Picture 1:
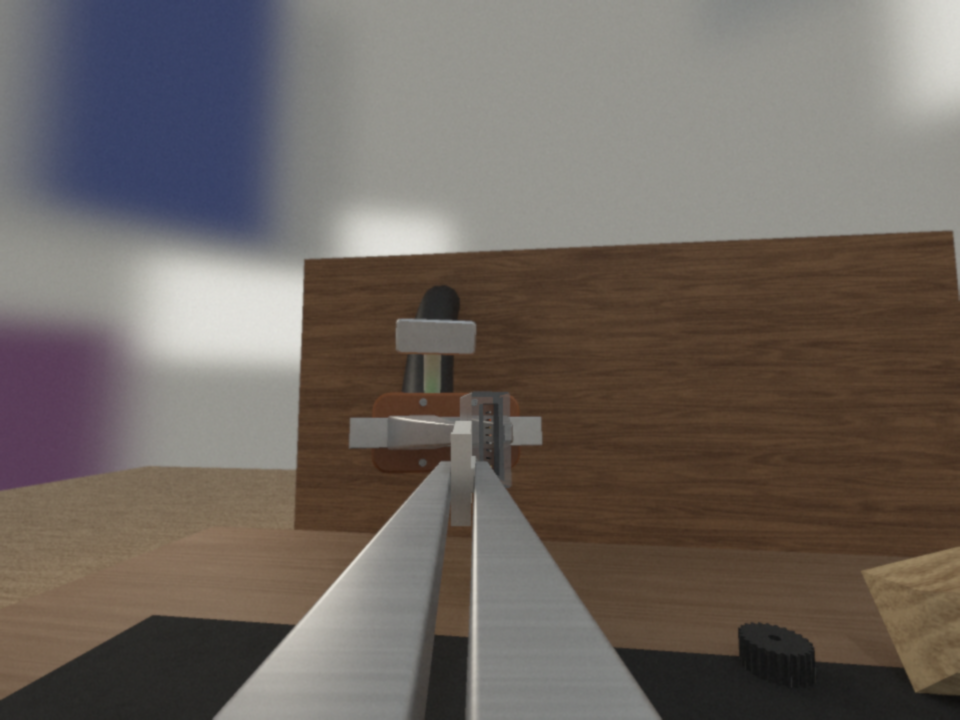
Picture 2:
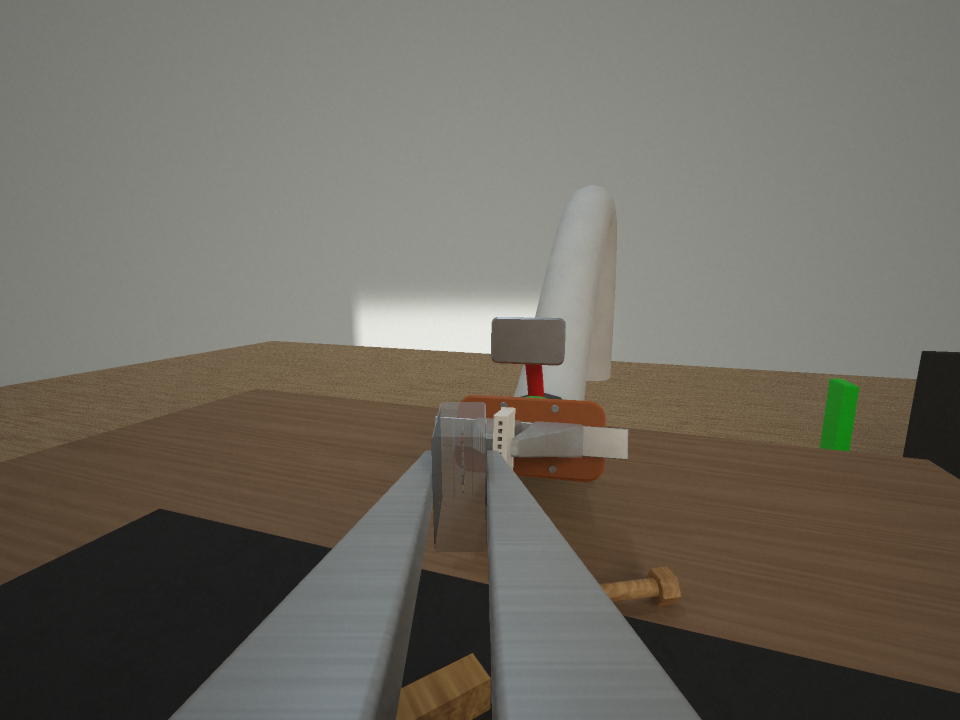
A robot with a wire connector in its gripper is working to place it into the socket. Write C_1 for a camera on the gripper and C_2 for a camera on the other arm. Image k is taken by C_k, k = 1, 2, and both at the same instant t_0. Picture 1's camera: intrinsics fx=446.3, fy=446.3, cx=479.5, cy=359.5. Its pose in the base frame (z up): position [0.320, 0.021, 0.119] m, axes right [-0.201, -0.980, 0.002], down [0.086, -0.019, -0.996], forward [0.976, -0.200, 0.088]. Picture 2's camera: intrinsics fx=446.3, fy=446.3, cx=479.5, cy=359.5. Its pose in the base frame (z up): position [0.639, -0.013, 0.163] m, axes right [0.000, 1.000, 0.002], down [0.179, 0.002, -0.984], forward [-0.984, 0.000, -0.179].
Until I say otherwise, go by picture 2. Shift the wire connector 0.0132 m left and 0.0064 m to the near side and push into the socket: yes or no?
No. Swing the wire connector's back end 12° left and 14° to the near side, pivoting on its leading end. Then make that move, and guide it straight in.
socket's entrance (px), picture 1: x=491, y=439
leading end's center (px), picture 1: x=463, y=458
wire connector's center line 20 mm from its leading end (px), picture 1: x=461, y=478
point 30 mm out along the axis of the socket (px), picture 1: x=512, y=441
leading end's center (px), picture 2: x=499, y=450
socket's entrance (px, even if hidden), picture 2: x=463, y=452
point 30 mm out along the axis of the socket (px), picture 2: x=466, y=420
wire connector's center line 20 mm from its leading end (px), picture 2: x=506, y=441
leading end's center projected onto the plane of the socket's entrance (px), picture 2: x=501, y=468
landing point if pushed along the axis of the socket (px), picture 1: x=457, y=456
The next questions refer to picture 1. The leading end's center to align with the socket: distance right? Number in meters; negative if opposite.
0.0132
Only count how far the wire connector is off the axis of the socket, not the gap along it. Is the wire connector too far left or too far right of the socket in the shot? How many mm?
Left, 13.2 mm
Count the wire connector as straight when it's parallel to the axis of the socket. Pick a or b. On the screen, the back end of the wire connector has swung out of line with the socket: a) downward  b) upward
a
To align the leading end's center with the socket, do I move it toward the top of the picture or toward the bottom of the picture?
up
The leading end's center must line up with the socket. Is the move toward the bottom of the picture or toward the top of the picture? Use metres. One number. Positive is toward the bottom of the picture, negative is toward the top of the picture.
-0.0064
